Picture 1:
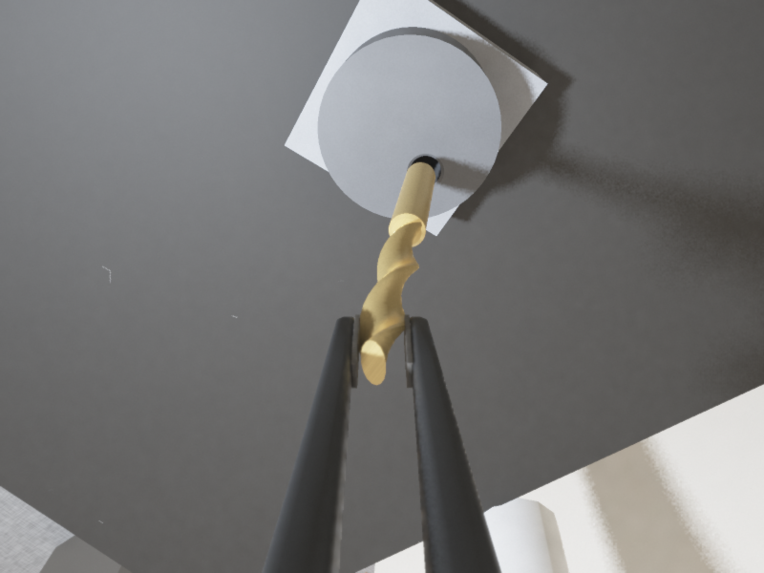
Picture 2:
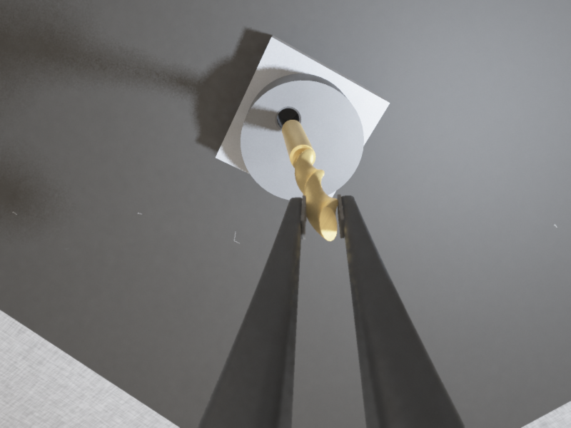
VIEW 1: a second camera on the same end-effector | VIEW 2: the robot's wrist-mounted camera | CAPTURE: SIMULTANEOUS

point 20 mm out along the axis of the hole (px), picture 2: [288, 127]
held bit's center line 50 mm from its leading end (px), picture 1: [409, 222]
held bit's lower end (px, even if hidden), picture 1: [420, 175]
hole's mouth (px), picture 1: [425, 172]
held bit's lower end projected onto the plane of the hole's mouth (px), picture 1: [421, 165]
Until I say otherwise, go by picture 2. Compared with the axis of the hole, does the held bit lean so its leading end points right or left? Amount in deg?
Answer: left, 4 degrees
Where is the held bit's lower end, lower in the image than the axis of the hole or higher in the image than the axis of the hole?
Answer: lower
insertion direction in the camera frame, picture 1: [0.07, -0.49, 0.87]
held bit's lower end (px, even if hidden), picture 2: [292, 129]
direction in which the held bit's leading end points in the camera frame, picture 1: [0.14, -0.49, 0.86]
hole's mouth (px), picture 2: [288, 119]
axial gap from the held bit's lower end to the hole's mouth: 14 mm
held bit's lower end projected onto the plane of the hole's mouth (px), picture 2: [291, 124]
